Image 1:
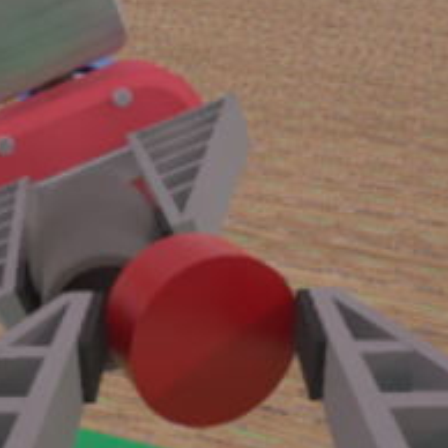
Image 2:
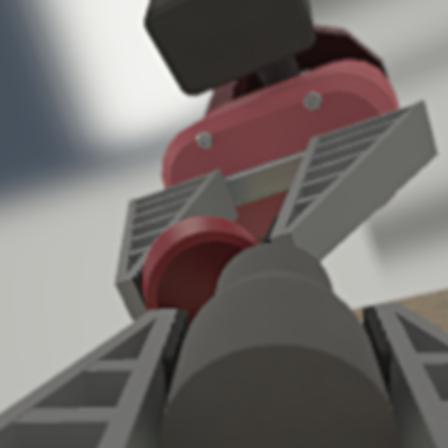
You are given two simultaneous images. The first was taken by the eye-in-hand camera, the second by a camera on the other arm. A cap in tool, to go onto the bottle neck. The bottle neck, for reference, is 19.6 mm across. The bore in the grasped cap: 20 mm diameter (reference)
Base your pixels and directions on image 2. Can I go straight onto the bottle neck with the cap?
Not yet. Swing the cap's rear end 12.6° right and 4.6° closer to the camera, pivoting on its leading end. Shift the cap 10.5 mm right and 3.2 mm closer to the camera. Then slide it straight on.

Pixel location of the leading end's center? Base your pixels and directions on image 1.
(185, 313)

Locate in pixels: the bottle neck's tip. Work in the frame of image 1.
(108, 315)

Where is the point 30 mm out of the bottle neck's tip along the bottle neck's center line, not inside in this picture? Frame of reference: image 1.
(124, 429)

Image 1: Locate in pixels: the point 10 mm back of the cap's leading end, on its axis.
(214, 341)

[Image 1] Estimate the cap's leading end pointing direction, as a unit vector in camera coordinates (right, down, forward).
[-0.37, -0.32, 0.87]

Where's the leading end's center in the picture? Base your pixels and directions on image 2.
(213, 296)

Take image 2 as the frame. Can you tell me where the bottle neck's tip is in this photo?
(274, 298)

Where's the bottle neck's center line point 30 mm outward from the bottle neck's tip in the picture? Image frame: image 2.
(273, 242)

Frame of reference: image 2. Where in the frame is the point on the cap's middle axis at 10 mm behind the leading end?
(206, 278)

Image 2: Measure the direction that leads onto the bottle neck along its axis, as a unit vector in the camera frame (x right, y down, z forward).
[-0.02, 0.39, -0.92]

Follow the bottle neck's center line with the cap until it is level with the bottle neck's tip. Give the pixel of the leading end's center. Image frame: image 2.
(210, 309)

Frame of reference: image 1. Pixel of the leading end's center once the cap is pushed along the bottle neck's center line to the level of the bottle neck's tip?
(178, 298)
